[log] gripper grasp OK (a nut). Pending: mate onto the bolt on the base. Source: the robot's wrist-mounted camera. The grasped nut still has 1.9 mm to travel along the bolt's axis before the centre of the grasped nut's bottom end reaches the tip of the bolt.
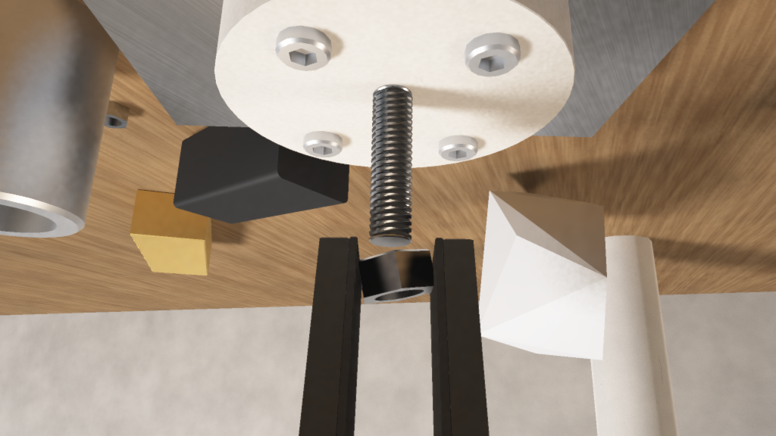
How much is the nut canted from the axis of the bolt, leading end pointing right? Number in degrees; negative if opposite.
-11

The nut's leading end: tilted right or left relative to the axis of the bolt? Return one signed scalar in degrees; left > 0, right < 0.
11

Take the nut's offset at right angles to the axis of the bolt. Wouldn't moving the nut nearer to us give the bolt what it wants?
Yes

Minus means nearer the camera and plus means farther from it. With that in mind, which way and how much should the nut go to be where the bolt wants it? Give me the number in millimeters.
-2 mm

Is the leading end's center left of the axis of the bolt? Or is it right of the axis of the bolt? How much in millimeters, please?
0 mm
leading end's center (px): [392, 258]
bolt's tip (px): [390, 242]
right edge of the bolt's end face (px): [411, 242]
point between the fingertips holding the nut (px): [396, 260]
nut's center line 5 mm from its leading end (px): [399, 294]
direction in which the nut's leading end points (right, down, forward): [-0.17, -0.94, 0.28]
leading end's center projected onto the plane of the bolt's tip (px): [393, 245]
